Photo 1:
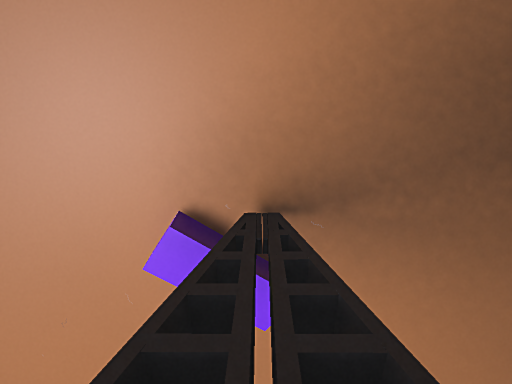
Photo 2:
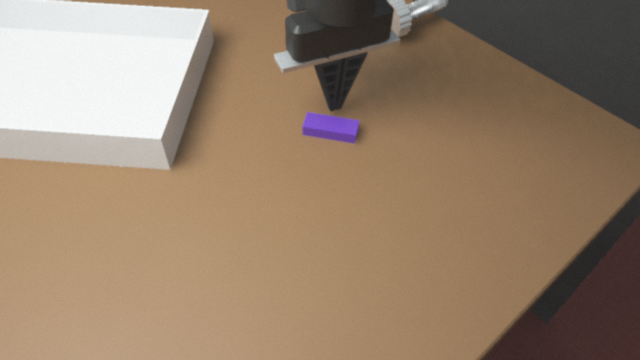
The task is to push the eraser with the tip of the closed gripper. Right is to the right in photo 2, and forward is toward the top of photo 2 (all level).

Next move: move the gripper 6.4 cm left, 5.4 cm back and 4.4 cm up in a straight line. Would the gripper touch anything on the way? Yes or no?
No
